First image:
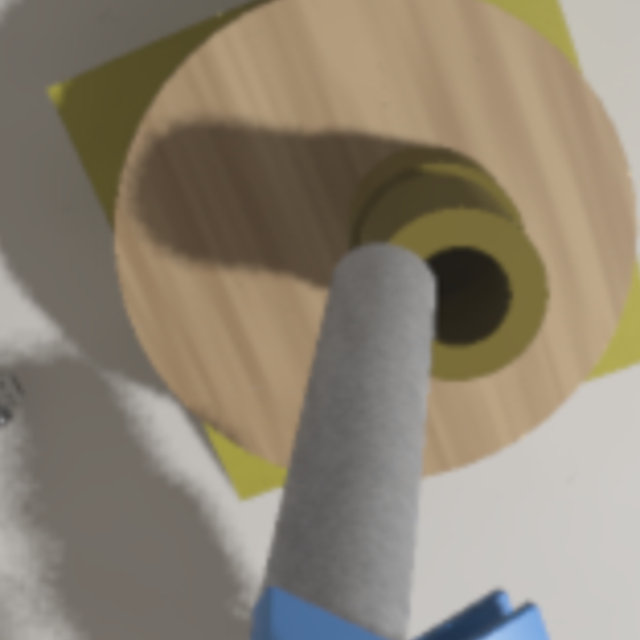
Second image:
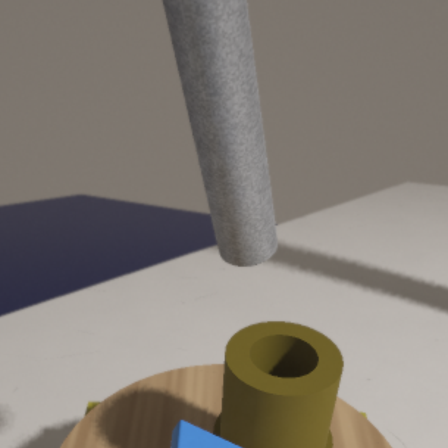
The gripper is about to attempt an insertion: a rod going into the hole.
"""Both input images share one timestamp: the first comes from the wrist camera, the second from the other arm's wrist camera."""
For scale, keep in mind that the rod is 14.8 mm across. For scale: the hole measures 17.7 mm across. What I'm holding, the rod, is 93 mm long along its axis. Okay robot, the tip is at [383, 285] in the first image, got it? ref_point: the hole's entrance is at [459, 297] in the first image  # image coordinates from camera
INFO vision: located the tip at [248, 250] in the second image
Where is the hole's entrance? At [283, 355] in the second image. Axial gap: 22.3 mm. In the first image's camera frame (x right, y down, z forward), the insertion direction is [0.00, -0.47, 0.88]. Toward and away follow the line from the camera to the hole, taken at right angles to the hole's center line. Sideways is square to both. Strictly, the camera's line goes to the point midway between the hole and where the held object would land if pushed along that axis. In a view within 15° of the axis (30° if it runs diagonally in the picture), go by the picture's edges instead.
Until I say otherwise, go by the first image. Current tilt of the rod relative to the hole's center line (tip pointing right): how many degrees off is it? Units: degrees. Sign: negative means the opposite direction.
12
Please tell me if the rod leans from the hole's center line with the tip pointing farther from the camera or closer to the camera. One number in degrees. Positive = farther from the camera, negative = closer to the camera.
-11
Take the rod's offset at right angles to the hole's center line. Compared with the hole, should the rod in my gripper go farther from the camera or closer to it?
It should go farther from the camera.
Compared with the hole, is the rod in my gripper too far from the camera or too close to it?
It's too close to the camera.
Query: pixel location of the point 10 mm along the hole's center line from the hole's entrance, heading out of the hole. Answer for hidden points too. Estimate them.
[468, 316]
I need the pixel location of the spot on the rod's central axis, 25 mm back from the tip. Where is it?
[367, 390]
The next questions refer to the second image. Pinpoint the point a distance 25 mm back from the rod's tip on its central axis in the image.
[233, 161]
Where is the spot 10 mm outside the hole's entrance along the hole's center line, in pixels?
[288, 323]
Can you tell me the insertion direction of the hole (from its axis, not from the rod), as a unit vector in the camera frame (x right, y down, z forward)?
[-0.04, 0.80, 0.60]
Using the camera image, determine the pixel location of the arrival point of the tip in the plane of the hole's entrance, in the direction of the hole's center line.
[243, 323]
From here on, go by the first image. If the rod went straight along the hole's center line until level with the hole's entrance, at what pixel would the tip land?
[373, 244]
